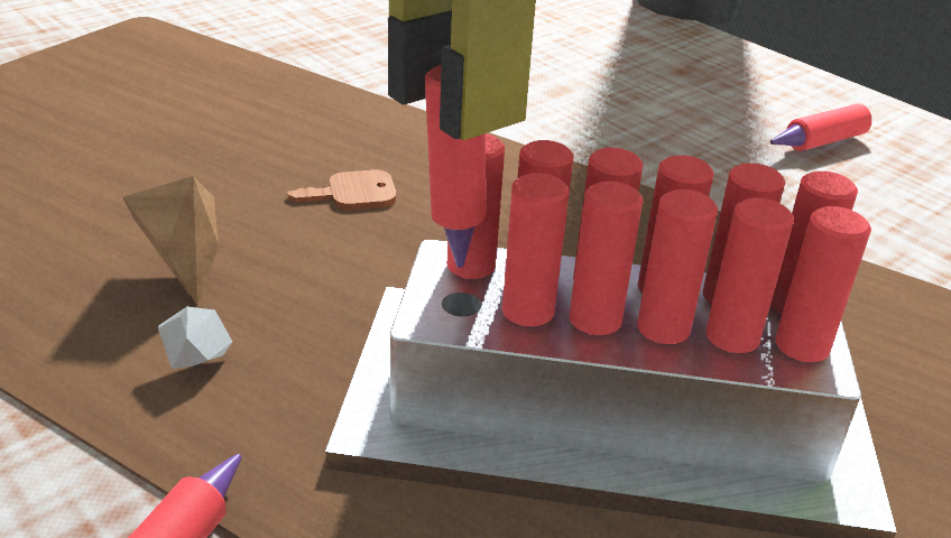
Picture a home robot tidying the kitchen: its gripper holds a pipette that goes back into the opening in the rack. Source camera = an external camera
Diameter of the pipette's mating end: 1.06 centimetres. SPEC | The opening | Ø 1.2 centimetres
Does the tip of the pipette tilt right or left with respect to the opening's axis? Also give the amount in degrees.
right, 4 degrees
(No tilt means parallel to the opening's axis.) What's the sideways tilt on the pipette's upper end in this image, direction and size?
Left, 4°
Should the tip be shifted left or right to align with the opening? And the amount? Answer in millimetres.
right, 1.0 mm
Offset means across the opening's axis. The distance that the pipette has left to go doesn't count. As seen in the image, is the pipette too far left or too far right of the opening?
Too far left
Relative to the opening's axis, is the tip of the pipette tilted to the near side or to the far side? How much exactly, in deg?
near side, 1 degree
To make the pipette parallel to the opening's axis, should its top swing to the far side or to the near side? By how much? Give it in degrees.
near side, 1 degree
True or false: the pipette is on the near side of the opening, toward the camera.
False
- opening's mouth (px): [461, 304]
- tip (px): [460, 265]
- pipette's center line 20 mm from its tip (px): [458, 206]
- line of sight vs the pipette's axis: 56 degrees
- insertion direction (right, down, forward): [-0.05, 0.82, 0.57]
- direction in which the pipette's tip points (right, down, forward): [0.02, 0.83, 0.56]
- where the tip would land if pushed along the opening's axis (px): [458, 298]
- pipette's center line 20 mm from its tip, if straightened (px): [463, 207]
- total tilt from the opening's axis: 4 degrees
